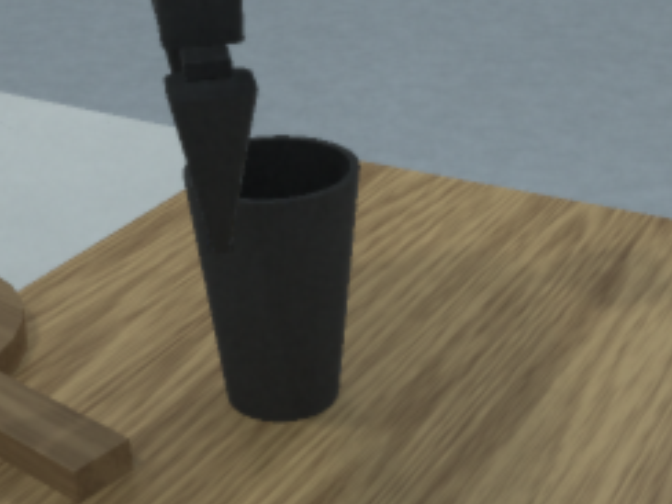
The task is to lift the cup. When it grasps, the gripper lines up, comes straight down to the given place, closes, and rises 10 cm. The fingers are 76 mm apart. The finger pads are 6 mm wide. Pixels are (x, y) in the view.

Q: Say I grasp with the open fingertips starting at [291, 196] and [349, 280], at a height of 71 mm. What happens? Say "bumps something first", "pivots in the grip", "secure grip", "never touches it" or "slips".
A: bumps something first
